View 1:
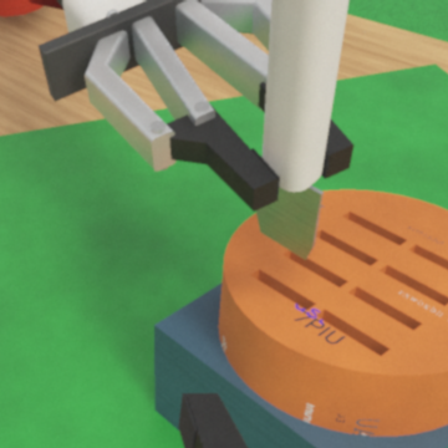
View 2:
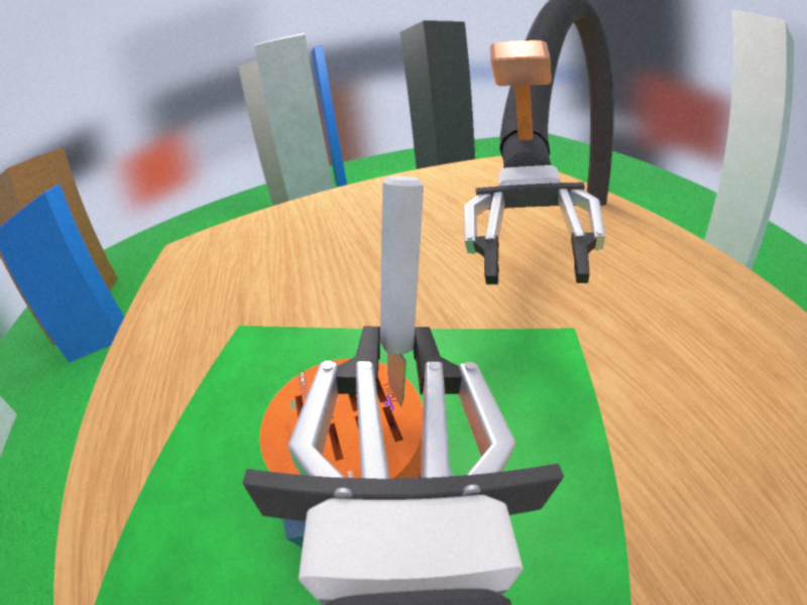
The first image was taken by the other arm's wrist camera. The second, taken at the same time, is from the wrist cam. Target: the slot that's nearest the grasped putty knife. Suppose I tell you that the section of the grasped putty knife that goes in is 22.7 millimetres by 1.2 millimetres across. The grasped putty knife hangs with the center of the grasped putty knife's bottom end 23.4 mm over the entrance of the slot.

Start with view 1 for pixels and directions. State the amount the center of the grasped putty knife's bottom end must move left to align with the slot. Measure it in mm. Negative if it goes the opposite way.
-2.0

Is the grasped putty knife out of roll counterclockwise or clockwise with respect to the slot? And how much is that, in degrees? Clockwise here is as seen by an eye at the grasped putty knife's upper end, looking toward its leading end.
counterclockwise, 3°

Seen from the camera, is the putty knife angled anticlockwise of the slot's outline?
Yes

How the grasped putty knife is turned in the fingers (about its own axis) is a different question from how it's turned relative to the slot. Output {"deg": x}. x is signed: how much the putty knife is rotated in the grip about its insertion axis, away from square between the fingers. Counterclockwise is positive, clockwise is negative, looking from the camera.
{"deg": 19}

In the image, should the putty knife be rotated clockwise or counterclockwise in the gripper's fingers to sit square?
clockwise

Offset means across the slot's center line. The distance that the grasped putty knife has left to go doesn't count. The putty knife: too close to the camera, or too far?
Too close

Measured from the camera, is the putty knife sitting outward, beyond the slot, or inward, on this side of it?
Inward

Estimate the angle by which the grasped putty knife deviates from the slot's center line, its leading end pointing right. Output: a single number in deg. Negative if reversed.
2

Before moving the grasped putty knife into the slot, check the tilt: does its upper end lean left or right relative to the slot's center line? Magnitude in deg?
left, 2°

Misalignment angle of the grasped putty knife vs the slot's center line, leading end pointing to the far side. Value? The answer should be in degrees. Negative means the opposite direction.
13

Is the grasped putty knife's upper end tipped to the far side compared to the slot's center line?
no
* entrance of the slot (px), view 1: [282, 289]
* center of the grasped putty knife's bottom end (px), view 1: [283, 245]
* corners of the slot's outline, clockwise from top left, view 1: [250, 274], [259, 269], [316, 303], [307, 310]
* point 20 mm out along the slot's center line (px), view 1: [289, 245]
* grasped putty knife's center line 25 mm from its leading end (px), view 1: [288, 193]
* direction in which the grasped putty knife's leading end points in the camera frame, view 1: [0.16, 0.54, 0.83]
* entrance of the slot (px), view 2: [392, 423]
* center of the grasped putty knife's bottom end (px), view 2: [394, 395]
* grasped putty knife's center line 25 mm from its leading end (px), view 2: [396, 359]
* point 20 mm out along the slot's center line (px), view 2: [387, 404]
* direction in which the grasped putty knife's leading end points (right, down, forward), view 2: [-0.04, 0.88, 0.46]
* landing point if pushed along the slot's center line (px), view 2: [400, 418]
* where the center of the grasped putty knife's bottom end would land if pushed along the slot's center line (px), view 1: [275, 297]

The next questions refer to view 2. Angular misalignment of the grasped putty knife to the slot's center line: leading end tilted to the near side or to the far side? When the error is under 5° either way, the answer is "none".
near side

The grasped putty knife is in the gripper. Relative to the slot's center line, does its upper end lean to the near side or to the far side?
far side
